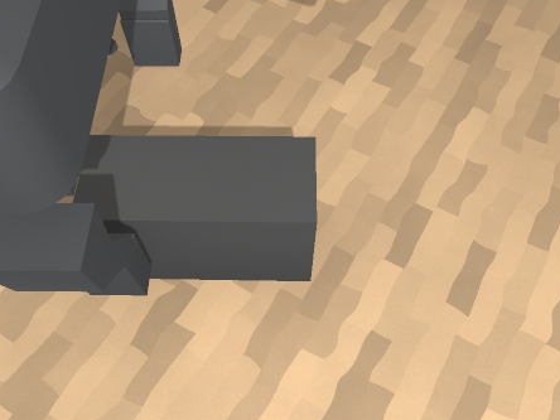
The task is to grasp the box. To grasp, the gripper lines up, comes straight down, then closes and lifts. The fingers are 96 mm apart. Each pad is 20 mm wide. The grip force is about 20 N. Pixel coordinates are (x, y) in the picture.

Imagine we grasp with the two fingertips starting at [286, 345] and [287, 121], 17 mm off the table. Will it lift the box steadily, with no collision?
Yes.
